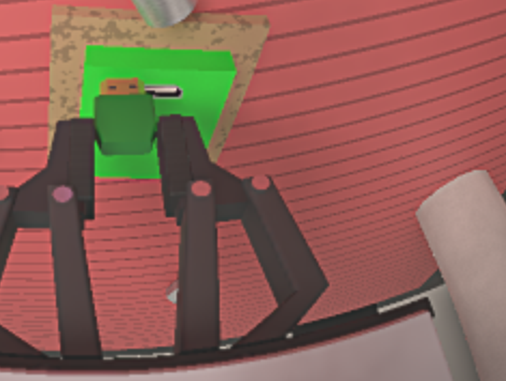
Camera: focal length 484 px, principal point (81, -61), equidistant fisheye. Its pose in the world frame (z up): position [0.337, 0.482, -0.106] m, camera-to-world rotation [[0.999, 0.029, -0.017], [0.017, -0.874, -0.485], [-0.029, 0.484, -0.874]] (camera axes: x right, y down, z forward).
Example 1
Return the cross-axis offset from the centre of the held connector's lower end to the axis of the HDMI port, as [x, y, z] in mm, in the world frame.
[13.5, -7.0, 0.0]
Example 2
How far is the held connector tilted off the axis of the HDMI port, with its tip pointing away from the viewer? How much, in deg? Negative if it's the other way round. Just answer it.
1.9
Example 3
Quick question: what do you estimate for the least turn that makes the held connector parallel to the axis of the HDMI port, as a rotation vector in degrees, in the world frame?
[2, -1, 0]
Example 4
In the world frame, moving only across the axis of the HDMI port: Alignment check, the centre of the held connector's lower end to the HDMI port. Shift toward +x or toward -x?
+x
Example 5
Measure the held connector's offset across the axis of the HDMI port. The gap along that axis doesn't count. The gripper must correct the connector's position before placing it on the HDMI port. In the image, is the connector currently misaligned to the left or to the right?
To the left
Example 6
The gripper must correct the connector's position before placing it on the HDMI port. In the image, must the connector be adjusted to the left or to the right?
To the right
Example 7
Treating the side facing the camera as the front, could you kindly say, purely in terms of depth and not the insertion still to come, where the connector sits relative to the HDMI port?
In front of it
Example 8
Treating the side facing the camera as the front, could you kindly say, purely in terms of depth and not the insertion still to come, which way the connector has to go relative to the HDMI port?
Toward the back
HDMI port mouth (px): (160, 91)
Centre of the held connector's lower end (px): (121, 82)
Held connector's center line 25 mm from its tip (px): (126, 143)
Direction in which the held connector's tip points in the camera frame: [0.01, -0.45, 0.89]
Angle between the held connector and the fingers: 0.0°
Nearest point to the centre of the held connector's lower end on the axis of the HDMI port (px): (161, 97)
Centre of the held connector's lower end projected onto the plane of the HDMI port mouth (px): (121, 76)
